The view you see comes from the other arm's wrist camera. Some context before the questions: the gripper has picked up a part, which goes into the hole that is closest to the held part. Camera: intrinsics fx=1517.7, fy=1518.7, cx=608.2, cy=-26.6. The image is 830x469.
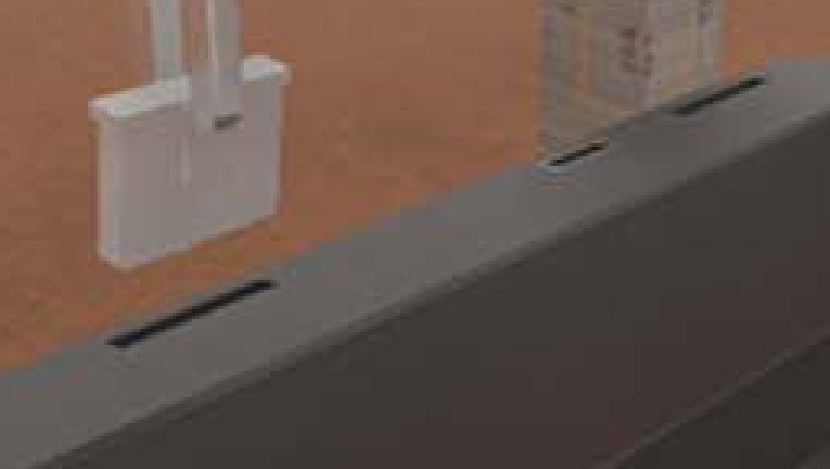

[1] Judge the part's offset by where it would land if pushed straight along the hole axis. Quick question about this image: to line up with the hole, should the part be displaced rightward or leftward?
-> It should be displaced leftward.

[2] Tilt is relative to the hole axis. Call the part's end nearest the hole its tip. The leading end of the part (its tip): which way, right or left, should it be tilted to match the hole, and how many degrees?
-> Right, 12°

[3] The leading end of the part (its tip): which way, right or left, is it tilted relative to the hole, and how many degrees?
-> Left, 12°

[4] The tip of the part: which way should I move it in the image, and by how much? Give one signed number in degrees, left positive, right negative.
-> -12°

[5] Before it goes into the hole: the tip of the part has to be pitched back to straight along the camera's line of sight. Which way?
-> Toward the lens

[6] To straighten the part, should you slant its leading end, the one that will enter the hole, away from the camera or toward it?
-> toward

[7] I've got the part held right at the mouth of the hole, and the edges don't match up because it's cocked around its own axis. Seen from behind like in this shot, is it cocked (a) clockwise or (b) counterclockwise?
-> b

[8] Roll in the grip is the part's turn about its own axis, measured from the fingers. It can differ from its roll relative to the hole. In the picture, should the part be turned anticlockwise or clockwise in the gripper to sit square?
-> clockwise

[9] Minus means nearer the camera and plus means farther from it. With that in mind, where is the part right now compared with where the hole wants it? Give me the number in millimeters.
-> -12.7 mm

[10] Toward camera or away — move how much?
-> 12.7 mm away from the camera.
